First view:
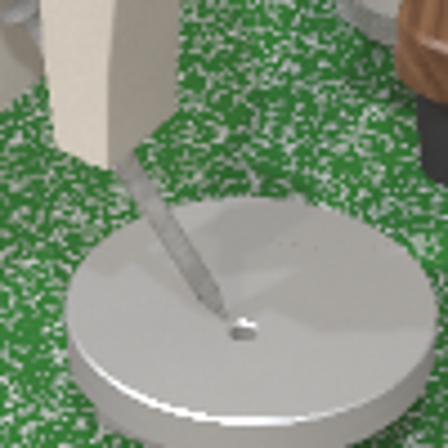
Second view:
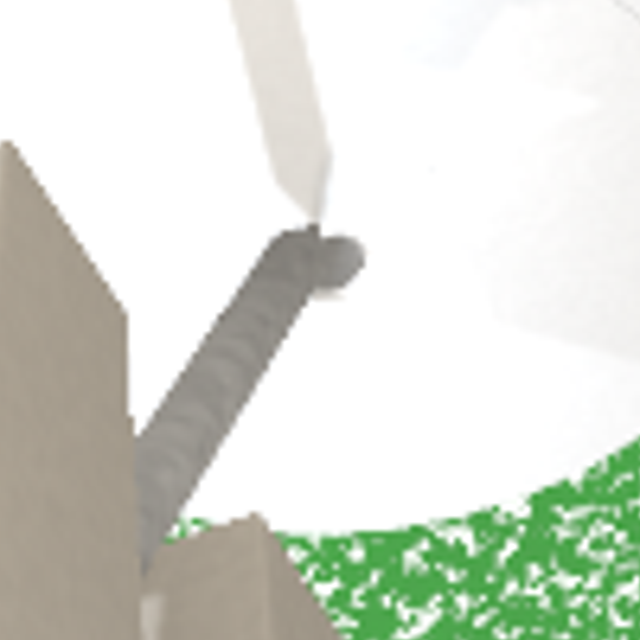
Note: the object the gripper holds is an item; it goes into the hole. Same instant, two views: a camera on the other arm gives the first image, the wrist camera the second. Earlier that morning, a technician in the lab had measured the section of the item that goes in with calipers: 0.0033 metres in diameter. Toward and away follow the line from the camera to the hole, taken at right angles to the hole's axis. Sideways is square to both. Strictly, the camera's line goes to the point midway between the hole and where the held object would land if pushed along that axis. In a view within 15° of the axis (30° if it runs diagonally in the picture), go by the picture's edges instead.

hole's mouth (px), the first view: [243, 331]
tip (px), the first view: [225, 319]
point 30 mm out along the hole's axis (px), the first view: [248, 151]
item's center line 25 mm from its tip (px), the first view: [139, 184]
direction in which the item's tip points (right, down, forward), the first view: [0.52, 0.72, 0.46]
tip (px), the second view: [315, 228]
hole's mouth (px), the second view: [333, 268]
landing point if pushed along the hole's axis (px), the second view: [314, 225]
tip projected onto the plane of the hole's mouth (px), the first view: [225, 321]

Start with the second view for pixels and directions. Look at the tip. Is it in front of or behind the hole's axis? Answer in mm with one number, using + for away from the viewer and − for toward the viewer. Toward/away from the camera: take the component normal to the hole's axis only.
-3

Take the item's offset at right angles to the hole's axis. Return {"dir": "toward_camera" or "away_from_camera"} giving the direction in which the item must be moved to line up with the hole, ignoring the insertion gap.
{"dir": "away_from_camera"}

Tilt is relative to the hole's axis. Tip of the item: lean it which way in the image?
Left

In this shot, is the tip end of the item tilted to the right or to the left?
It's tilted to the right.

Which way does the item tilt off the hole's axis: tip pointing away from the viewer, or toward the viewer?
away

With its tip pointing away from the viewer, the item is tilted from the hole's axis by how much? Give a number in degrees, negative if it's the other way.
+23.3

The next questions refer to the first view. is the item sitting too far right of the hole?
no

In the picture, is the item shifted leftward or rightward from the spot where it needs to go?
It's shifted leftward.
